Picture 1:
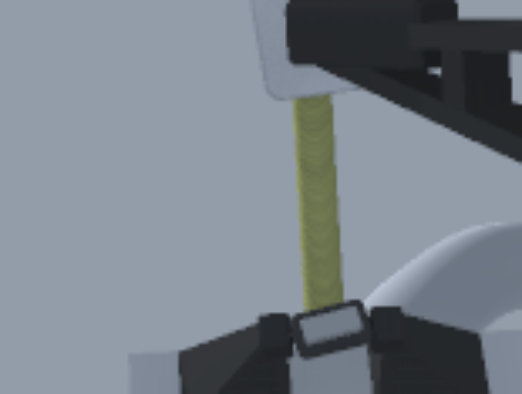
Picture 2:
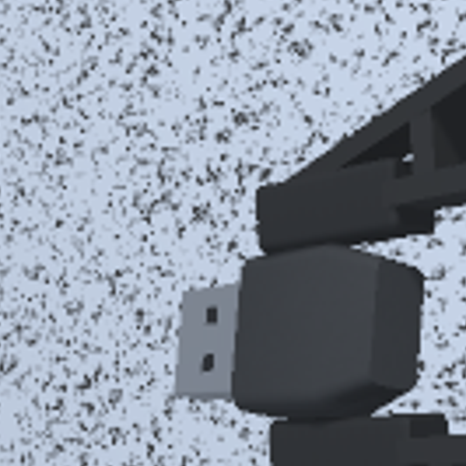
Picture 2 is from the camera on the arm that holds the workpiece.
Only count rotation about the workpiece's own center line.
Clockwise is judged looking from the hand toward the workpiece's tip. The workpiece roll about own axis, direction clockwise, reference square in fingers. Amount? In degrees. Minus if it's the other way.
10
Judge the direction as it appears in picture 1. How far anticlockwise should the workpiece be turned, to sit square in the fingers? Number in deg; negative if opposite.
-10
